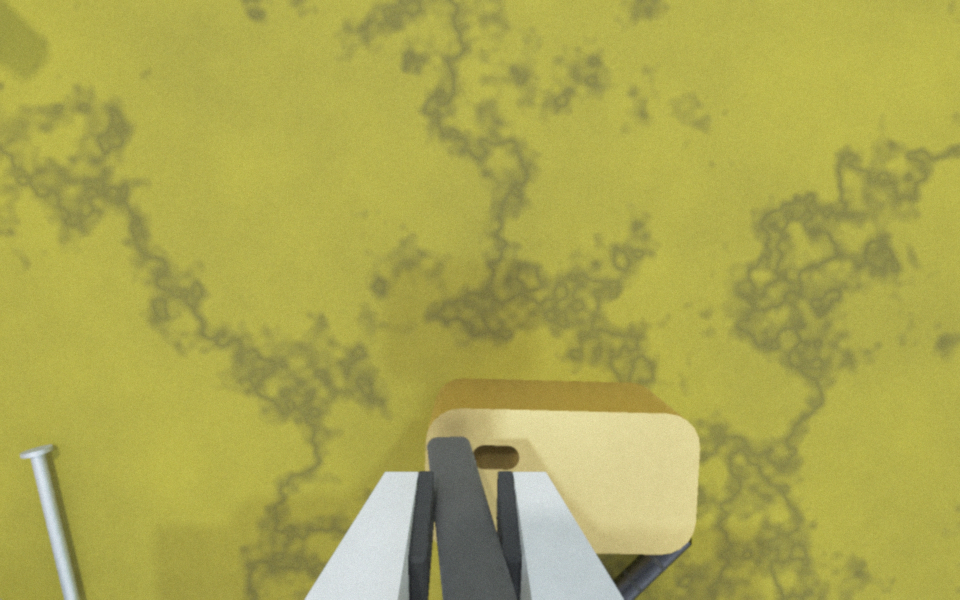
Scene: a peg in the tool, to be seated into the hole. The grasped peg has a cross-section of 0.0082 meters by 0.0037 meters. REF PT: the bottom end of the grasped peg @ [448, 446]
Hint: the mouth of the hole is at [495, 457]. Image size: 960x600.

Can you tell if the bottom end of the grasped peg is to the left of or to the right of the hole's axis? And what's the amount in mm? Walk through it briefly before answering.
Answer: Leading end at [448, 446], hole at [495, 457]
Gap along the axis ≈ 4.9 mm
Pushed straight in, it lands at [449, 438]
Its miss has a component of 46.0 px to the left
Scale that way ≈ 5.08 px/mm
Offset = 46.0 / 5.08 = 9.1 mm
Answer: left, 9.1 mm

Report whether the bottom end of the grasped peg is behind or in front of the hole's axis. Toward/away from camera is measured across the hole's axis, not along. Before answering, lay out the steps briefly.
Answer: Leading end at [448, 446], hole at [495, 457]
Gap along the axis ≈ 4.9 mm
Pushed straight in, it lands at [449, 438]
Its miss has a component of 19.0 px toward the viewer
Scale that way ≈ 4.97 px/mm
Offset = 19.0 / 4.97 = 3.8 mm
Answer: in front

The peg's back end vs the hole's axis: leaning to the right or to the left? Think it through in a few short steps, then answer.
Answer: Leading end at [448, 446]
30 mm back along its center line: [463, 518]
If it were straight, that would be at [440, 511]
The difference has a component of 22.3 px to the right
At about 7.0 px/mm, that's 22.3 / 7.0 = 3.2 mm
Its back end leans asin(3.2 / 30) = 6° that way, so its leading end points to the left
Answer: right

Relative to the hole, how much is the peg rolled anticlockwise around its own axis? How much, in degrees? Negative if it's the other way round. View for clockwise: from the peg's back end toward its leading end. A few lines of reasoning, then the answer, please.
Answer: Across its leading end, its midline runs from [427, 447] to [470, 445]
Matched to the hole, that would run from [427, 446] to [470, 446]
So it's rolled about 1° anticlockwise
Answer: 1

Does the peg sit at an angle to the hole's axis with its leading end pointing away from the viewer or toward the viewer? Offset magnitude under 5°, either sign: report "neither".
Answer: neither

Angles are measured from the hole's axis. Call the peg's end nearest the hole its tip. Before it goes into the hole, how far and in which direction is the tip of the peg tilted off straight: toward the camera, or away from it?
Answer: 2° toward the camera

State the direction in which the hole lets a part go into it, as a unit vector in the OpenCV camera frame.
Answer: [-0.02, -0.07, 1.00]

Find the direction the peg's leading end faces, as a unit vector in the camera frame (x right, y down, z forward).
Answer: [-0.12, -0.11, 0.99]

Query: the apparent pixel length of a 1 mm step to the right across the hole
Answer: 5.1
